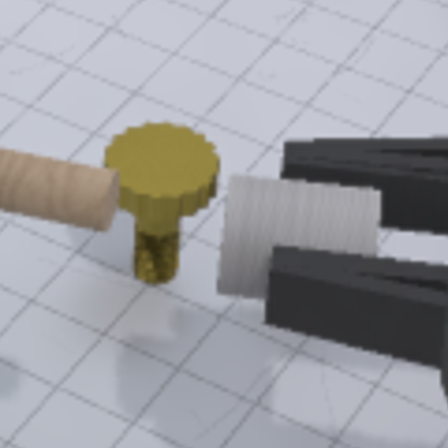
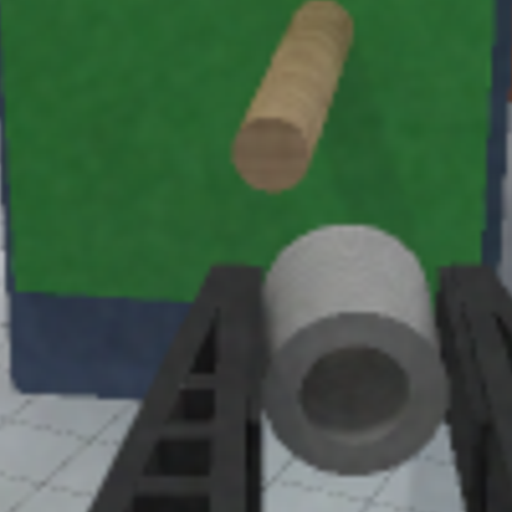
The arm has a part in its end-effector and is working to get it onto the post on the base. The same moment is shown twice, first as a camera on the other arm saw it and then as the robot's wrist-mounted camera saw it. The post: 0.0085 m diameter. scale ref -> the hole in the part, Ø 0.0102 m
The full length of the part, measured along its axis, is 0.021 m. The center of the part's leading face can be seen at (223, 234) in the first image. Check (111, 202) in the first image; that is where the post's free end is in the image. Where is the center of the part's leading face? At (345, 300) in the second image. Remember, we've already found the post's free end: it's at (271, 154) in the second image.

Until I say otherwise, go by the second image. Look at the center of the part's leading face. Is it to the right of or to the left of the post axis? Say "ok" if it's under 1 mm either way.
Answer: right
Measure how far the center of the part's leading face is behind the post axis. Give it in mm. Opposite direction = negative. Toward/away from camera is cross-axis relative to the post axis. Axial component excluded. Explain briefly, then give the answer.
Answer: The second image: leading end at (345, 300), post at (271, 154)
The first image: leading end at (223, 234), post at (111, 202)
Let g be the gap along the axis, d the offset away from the second image's camera, and s the offset to the right in the second image
s ≈ 12.0 mm
In the second image it looks 10.9 mm out along the axis: 0.36 g + 0.93 d - 0.08 s = 10.9
In the first image it looks 16.1 mm out along the axis: 0.98 g + 0.08 d + 0.16 s = 16.1
Solving: g = 13.9 mm, d = 7.4 mm
=> 7.4
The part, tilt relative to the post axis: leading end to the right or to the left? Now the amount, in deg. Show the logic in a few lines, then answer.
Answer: Leading end at (345, 300)
20 mm back along its center line: (355, 391)
If it were straight, that would be at (324, 388)
The difference has a component of 30.4 px to the right
At about 10.87 px/mm, that's 30.4 / 10.87 = 2.8 mm
Its tail end leans asin(2.8 / 20) = 8° that way, so its leading end points to the left
=> left, 8°
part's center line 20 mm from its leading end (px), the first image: (367, 250)
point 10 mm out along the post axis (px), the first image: (184, 216)
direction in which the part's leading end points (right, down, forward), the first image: [-0.99, -0.12, 0.10]
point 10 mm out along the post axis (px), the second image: (258, 186)
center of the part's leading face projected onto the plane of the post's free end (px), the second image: (357, 249)
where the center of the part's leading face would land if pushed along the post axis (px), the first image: (128, 214)
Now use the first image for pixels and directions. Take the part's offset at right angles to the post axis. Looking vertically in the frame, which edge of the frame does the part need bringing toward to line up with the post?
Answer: The top edge
